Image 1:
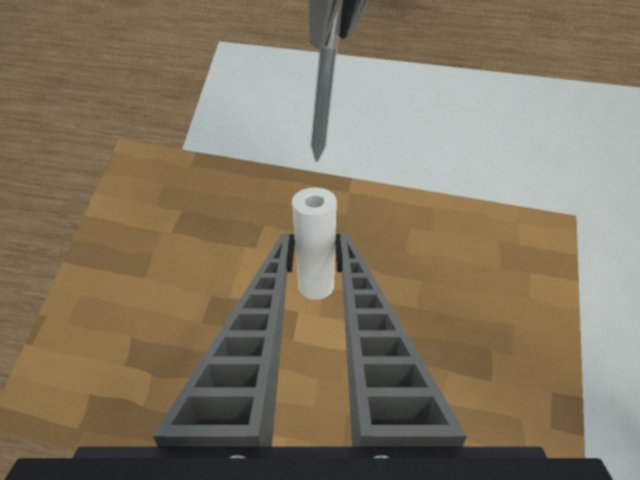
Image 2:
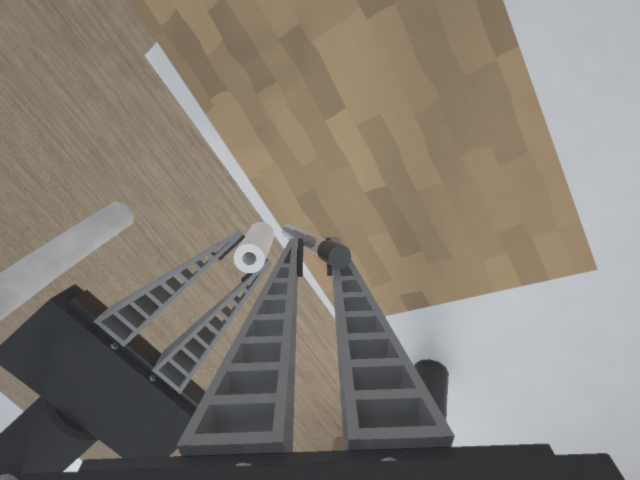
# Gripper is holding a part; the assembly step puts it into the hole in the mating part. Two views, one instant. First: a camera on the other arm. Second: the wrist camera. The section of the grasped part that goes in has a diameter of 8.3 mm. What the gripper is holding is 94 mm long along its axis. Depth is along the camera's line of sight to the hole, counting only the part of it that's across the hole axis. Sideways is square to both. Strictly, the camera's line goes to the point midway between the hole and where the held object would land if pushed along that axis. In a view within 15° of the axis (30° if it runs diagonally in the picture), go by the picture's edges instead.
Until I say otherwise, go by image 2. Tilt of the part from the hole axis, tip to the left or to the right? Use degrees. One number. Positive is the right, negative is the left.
-14
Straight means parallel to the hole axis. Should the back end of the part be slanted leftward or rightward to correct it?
It should be slanted leftward.
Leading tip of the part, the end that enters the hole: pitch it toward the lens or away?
Toward the lens
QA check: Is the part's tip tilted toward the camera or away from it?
The tip is tilted 14° away from the camera.
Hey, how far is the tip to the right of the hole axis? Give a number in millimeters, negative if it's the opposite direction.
14
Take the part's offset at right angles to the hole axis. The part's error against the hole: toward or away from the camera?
Toward
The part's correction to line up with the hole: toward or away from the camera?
Away
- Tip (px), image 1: [316, 161]
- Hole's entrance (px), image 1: [314, 200]
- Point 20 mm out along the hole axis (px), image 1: [313, 163]
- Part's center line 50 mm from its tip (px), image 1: [327, 54]
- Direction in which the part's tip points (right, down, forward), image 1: [-0.11, 0.90, 0.43]
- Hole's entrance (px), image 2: [249, 258]
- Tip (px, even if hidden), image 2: [285, 229]
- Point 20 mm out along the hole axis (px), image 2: [243, 269]
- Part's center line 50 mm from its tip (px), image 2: [308, 240]
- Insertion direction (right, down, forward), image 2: [-0.01, -0.28, 0.96]
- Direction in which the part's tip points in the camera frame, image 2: [-0.32, -0.15, 0.94]
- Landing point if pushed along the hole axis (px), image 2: [285, 228]
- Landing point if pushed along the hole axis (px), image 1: [316, 163]
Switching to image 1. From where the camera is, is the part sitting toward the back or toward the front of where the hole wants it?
back
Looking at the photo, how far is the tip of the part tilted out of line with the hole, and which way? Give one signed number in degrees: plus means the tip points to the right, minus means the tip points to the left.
-7°
